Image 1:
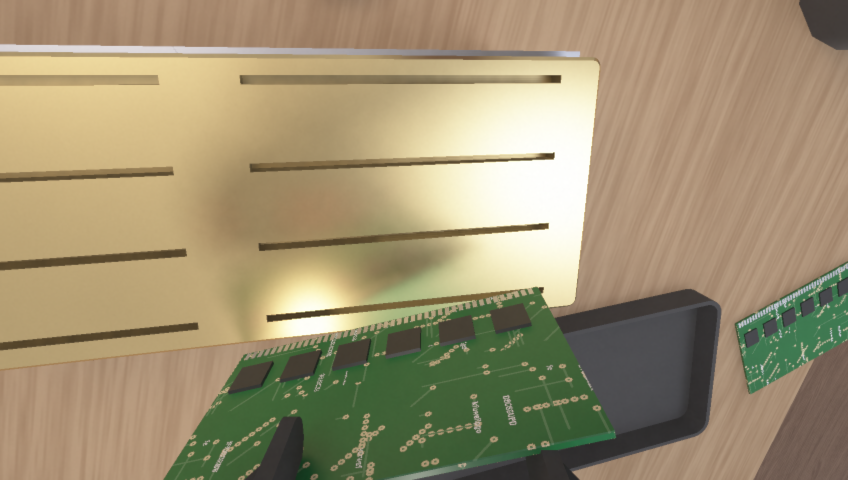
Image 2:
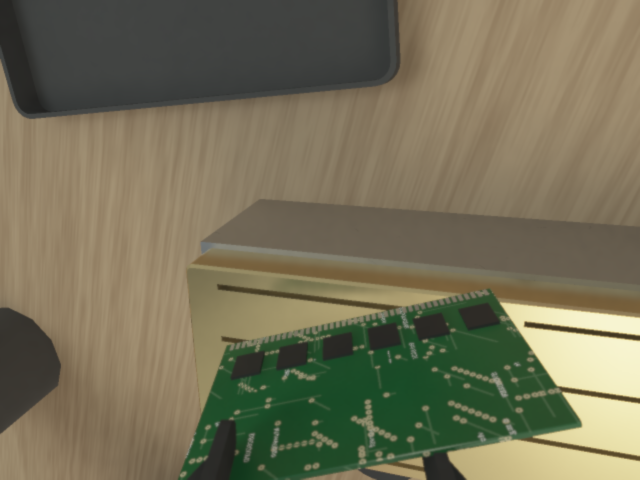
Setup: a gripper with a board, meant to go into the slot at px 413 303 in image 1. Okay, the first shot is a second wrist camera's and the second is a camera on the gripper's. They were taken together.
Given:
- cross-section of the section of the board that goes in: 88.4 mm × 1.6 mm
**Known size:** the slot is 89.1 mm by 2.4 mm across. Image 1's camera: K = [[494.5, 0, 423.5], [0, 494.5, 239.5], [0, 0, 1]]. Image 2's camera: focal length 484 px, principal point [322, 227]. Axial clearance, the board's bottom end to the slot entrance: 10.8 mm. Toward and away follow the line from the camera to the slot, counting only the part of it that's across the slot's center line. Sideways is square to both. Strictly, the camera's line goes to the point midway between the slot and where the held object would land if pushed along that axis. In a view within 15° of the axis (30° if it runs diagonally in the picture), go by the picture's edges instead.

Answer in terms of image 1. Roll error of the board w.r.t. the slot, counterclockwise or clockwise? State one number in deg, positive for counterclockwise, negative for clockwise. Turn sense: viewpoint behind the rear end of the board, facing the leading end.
14.4

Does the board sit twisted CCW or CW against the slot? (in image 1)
It sits twisted 14.4° CCW.

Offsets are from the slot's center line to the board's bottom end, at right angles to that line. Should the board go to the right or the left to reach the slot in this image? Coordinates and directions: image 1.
The right

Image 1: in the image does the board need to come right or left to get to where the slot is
right

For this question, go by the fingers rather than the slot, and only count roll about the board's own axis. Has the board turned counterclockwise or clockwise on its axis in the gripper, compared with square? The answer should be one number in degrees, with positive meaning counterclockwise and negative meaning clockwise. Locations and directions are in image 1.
14.4

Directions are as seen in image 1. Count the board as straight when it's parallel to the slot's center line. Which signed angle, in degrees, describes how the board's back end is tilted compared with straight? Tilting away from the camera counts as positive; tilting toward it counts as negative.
-4.7°

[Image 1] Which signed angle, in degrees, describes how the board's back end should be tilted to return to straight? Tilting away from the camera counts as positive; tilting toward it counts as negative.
+4.7°

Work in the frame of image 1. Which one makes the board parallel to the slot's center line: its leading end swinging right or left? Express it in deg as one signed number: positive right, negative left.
-12.6

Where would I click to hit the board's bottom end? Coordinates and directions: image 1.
[387, 323]

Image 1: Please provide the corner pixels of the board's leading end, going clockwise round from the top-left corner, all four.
[250, 352], [529, 287], [530, 292], [252, 357]

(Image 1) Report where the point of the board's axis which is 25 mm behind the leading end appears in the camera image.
[380, 372]

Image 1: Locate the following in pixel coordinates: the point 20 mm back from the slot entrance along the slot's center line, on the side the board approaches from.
[429, 334]

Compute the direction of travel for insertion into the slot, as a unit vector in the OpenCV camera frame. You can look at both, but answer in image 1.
[-0.23, -0.31, 0.92]

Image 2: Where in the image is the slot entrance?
[332, 300]

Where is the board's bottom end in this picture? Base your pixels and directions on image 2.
[355, 319]

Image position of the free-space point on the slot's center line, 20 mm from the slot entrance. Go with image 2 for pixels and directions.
[318, 329]

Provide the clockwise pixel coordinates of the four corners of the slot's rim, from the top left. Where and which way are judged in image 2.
[220, 284], [459, 313], [458, 319], [221, 290]

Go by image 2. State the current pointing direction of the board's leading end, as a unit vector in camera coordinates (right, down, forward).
[0.02, -0.33, 0.94]

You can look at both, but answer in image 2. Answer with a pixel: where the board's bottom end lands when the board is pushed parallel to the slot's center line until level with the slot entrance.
[361, 304]

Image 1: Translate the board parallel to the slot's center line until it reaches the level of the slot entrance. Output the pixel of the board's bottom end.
[382, 307]
